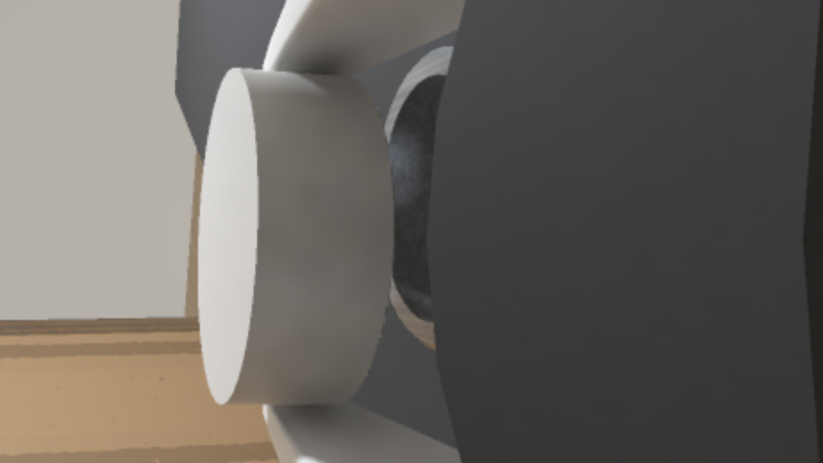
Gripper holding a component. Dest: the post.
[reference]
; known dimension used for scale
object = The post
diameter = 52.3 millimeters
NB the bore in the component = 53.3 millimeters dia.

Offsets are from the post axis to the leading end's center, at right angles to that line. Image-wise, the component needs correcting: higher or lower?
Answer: Higher
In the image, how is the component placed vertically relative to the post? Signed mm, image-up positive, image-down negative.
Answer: -7.3 mm
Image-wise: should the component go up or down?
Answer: Up
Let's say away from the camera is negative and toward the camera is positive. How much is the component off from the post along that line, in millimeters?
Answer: -5.9 mm
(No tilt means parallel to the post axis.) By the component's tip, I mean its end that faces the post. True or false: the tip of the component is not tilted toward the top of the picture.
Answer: True
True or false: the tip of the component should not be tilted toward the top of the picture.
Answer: False
